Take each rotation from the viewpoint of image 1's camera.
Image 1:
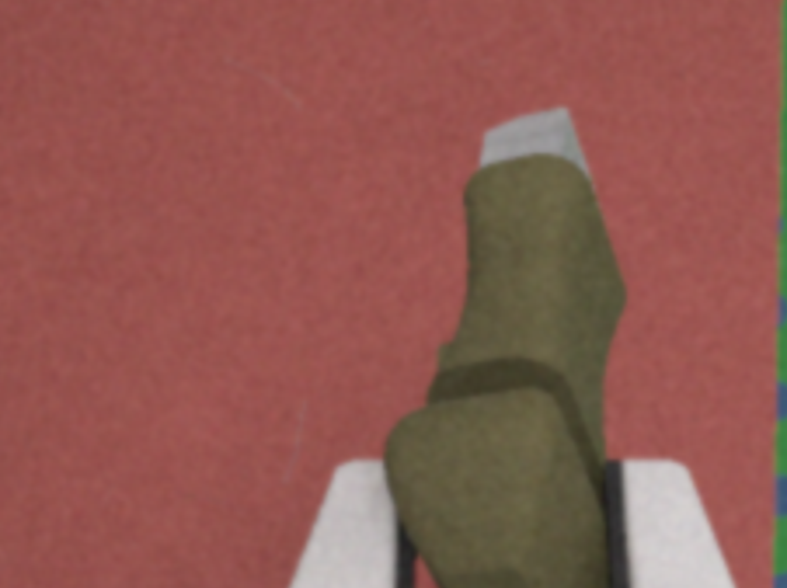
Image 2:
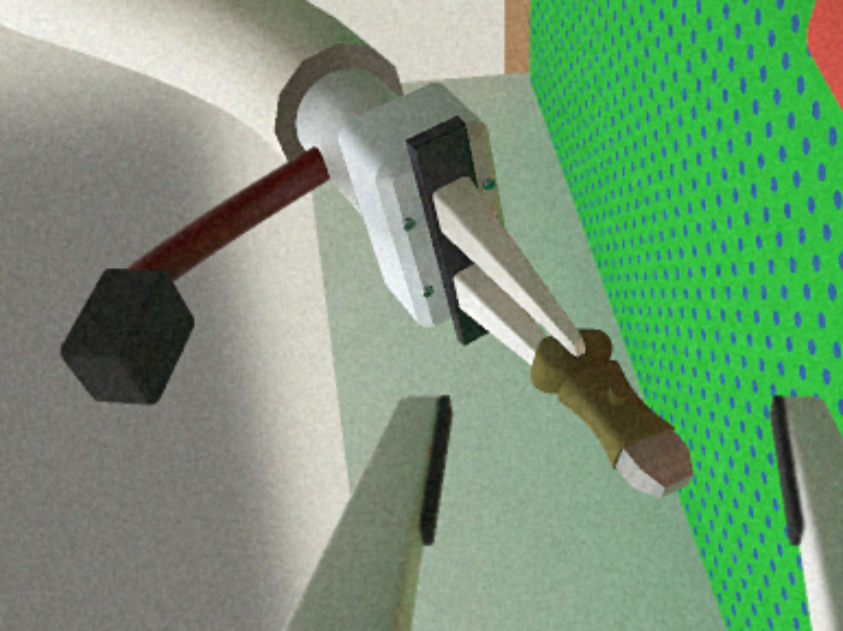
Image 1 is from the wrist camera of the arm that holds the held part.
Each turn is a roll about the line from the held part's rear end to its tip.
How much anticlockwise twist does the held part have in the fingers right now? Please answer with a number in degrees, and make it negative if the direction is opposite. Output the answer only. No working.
18
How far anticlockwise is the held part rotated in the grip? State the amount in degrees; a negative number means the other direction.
18
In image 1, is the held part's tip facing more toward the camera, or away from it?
away
